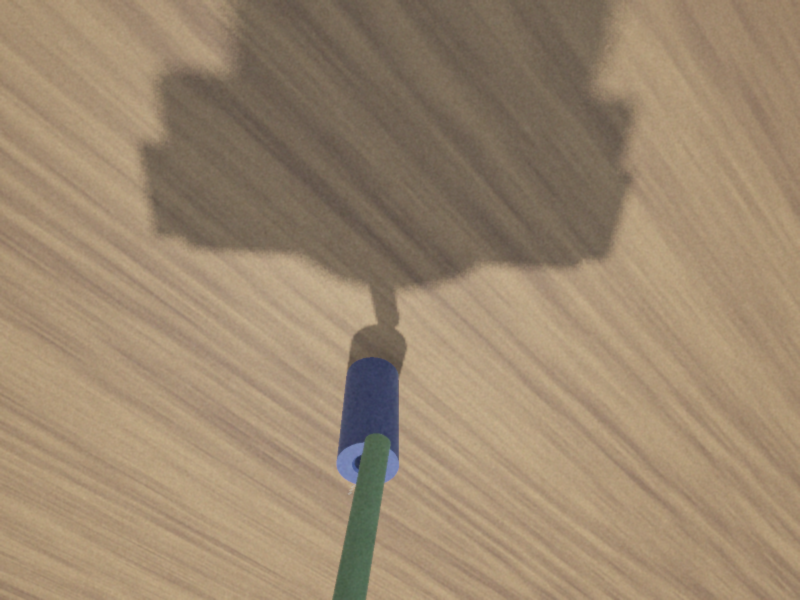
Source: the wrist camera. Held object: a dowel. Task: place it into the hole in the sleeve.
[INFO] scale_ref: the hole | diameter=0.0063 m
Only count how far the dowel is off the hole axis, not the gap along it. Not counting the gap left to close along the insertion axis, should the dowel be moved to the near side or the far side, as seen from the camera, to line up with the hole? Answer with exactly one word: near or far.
far
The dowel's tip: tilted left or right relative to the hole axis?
Right
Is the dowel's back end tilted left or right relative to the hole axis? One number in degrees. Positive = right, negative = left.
-6
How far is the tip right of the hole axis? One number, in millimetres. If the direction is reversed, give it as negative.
2.1
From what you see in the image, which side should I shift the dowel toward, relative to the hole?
The left
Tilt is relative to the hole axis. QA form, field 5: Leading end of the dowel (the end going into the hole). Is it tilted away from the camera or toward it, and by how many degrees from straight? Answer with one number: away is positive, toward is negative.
-3°
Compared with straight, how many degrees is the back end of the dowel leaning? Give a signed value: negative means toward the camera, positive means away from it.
+3°
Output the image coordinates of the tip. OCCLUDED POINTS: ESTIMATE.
(377, 441)
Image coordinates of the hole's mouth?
(367, 464)
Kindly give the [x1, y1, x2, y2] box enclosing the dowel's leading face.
[367, 433, 388, 448]
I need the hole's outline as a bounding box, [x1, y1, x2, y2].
[354, 455, 381, 474]
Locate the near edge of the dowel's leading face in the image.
(378, 433)
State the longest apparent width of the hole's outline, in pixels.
27 px
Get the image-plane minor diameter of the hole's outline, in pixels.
19 px
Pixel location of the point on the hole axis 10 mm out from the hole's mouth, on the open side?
(365, 500)
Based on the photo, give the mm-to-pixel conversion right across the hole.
4.3
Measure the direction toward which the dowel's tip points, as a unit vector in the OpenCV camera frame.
[0.11, -0.57, 0.81]
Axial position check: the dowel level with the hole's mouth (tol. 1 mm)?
Yes
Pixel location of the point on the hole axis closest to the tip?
(367, 466)
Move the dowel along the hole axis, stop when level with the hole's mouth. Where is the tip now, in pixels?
(378, 439)
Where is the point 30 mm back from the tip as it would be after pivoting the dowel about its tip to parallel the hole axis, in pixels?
(373, 563)
